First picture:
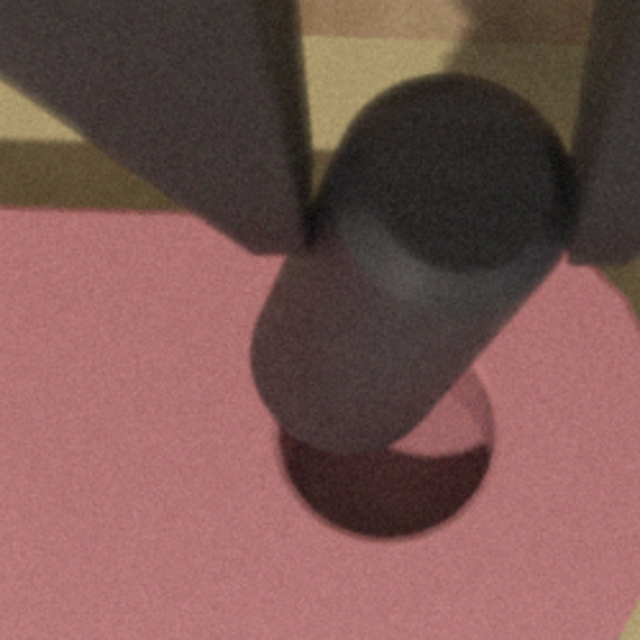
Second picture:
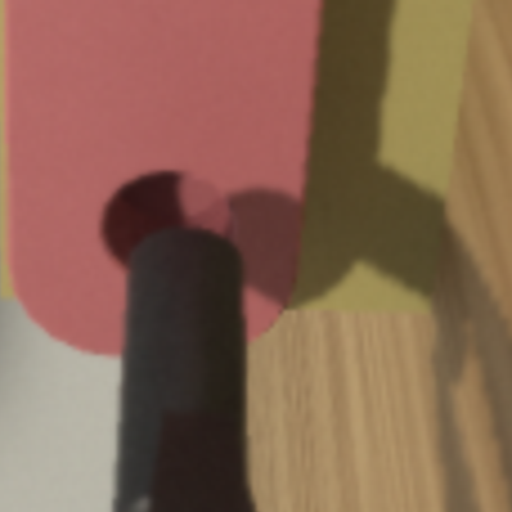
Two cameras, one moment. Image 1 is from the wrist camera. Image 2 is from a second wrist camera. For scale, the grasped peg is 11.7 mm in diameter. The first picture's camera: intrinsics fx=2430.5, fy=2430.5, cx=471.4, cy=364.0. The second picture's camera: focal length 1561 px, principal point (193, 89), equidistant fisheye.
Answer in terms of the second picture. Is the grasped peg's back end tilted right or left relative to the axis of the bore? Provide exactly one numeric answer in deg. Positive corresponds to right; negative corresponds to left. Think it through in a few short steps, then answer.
Tip at (186, 259)
10 mm back along its center line: (184, 330)
If it were straight, that would be at (186, 316)
The difference has a component of 0.8 px left
At about 10.49 px/mm, that's 0.8 / 10.49 = 0.1 mm
Its back end leans asin(0.1 / 10) = 1° that way, so its tip points right
So: -1

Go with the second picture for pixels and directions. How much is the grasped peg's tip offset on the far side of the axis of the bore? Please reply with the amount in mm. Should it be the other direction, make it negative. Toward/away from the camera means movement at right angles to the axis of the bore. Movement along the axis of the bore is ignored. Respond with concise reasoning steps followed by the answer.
The second picture: tip at (186, 259), bore at (168, 229)
The first picture: tip at (344, 363), bore at (387, 429)
Let g be the gap along the axis, d the offset away from the second picture's camera, and s the offset to the right in the second picture
s ≈ 1.9 mm
In the second picture it looks 2.9 mm out along the axis: 0.53 g + 0.85 d - 0.01 s = 2.9
In the first picture it looks -2.4 mm across the axis (right is positive): 1.0 d + 0.06 s = -2.4
Solving: g = 9.5 mm, d = -2.5 mm
So: -2.5

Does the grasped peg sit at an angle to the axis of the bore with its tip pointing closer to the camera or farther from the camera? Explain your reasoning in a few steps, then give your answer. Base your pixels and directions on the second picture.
Tip at (186, 259)
10 mm back along its center line: (184, 330)
If it were straight, that would be at (186, 316)
The difference has a component of 15.2 px farther from the camera
At about 8.52 px/mm, that's 15.2 / 8.52 = 1.8 mm
Its back end leans asin(1.8 / 10) = 10° that way, so its tip points closer to the camera
So: Closer

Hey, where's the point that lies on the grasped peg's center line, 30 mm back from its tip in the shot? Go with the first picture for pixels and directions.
(437, 219)

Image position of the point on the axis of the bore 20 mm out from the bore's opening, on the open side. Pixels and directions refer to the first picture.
(383, 351)

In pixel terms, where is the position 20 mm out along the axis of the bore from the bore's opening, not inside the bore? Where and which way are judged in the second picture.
(165, 340)

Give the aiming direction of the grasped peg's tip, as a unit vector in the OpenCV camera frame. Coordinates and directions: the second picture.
[0.01, -0.60, 0.80]

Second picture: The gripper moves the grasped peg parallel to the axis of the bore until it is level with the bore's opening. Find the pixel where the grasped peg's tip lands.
(186, 210)

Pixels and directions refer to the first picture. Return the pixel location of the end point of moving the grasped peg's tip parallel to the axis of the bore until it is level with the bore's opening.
(348, 399)
